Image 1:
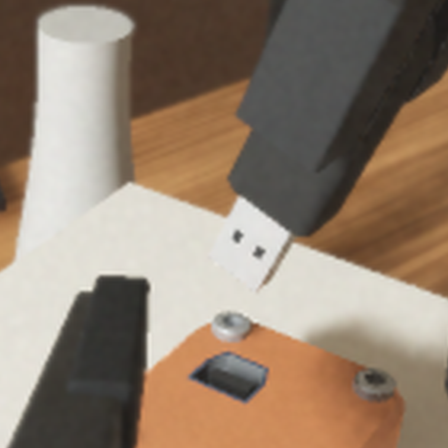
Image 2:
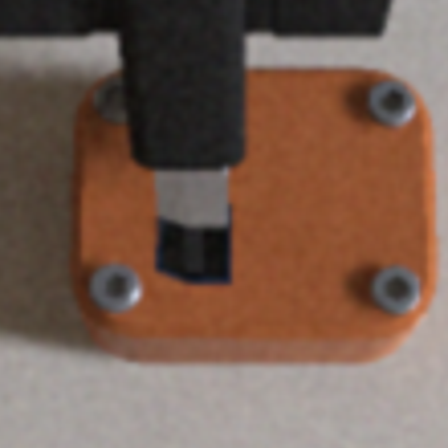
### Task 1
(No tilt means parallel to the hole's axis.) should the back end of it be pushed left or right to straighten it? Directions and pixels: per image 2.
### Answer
right

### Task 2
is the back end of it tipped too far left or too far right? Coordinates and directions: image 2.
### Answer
left

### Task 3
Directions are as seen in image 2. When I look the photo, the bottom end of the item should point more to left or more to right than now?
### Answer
left

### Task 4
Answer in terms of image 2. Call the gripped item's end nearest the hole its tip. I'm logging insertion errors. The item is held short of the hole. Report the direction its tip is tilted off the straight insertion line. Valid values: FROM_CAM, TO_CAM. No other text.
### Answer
TO_CAM

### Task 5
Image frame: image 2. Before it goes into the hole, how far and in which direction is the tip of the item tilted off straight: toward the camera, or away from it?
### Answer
19° toward the camera
